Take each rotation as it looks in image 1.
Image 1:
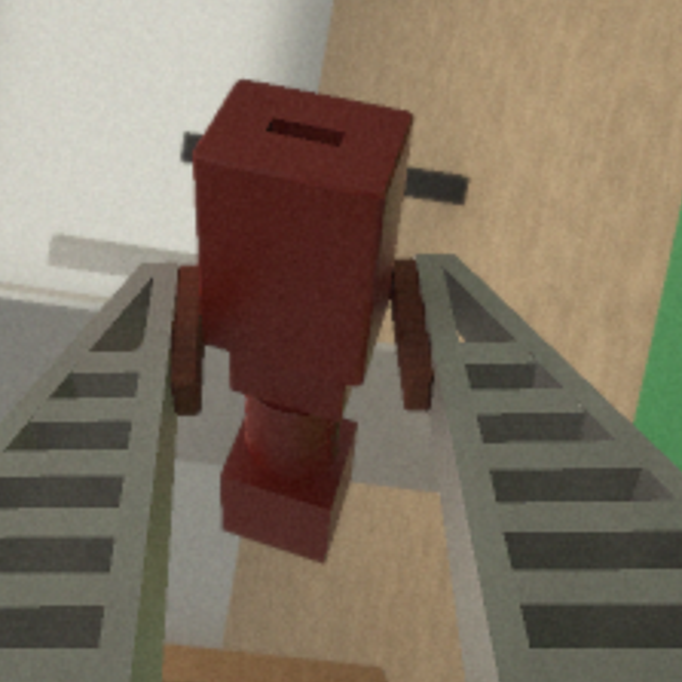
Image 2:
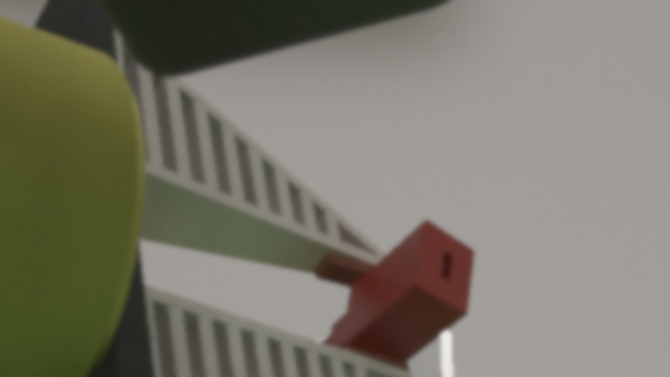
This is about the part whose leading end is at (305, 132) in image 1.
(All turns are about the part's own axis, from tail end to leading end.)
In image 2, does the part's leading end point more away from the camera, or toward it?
Toward
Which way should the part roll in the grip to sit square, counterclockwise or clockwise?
Counterclockwise
